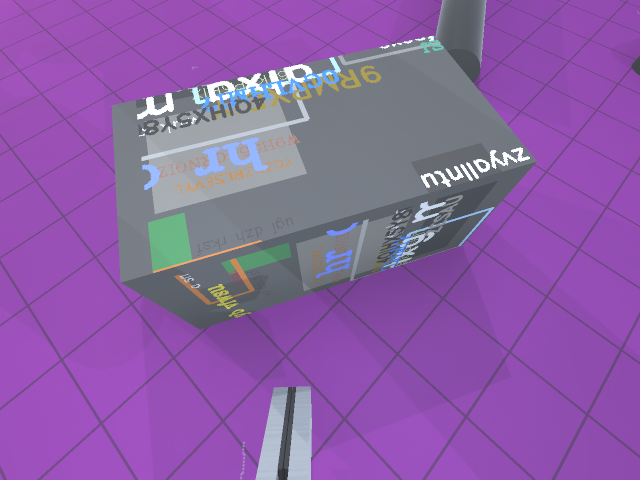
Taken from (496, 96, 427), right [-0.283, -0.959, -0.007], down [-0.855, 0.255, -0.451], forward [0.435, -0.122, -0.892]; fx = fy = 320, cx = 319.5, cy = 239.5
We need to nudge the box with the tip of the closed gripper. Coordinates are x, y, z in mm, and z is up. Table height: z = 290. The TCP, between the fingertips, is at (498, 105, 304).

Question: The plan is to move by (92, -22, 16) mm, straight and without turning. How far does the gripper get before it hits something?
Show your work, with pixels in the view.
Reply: Path of the gripper's tip: (293, 404) to (286, 157)
Height above the table: 14 mm to 30 mm
After 36 mm, a finger hits the box at (273, 282).
Answer: About 36 mm
